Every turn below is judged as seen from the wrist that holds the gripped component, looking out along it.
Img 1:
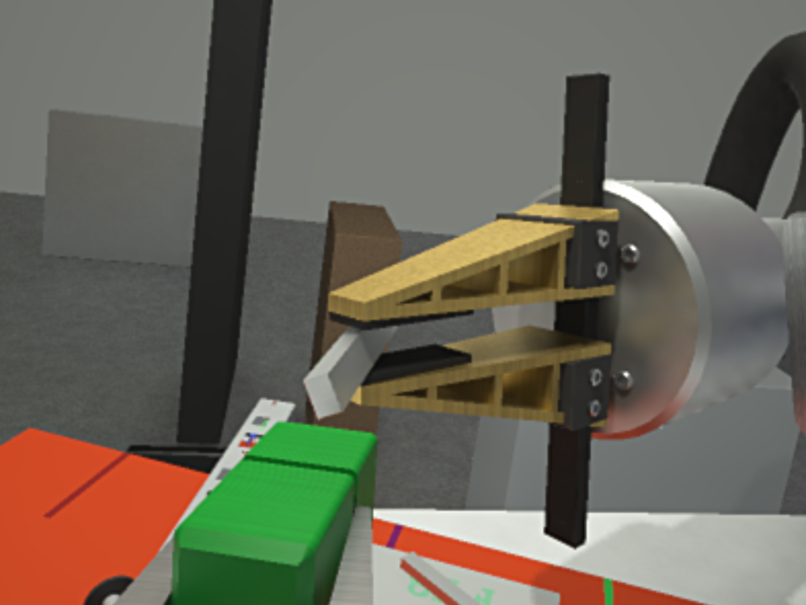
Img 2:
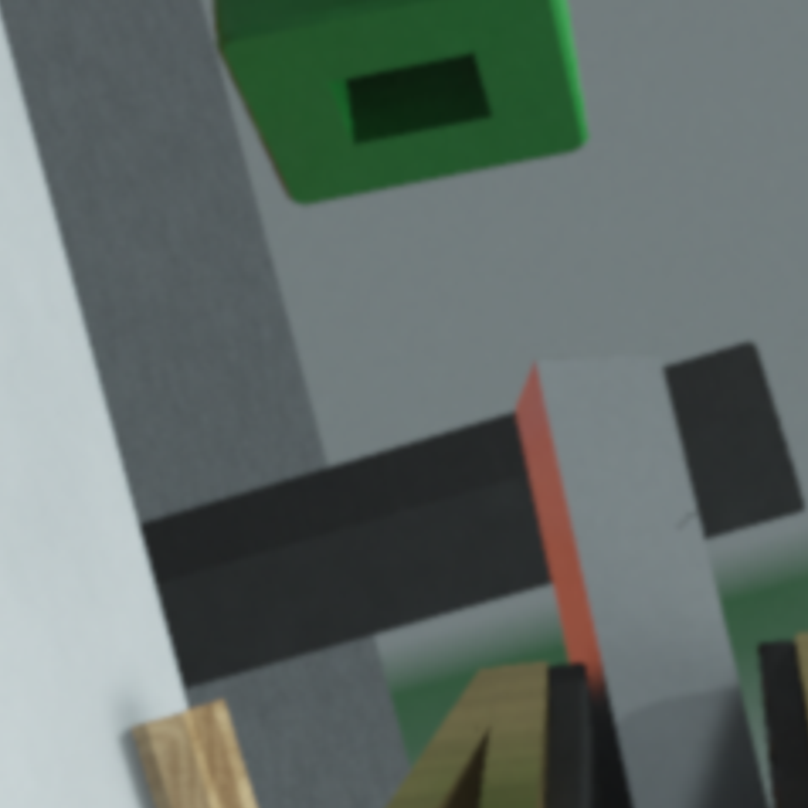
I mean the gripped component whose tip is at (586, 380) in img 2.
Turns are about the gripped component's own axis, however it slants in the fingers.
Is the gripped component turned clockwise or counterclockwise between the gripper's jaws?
Clockwise
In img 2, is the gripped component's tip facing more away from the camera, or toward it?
Away
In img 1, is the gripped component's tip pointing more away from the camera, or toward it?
Toward
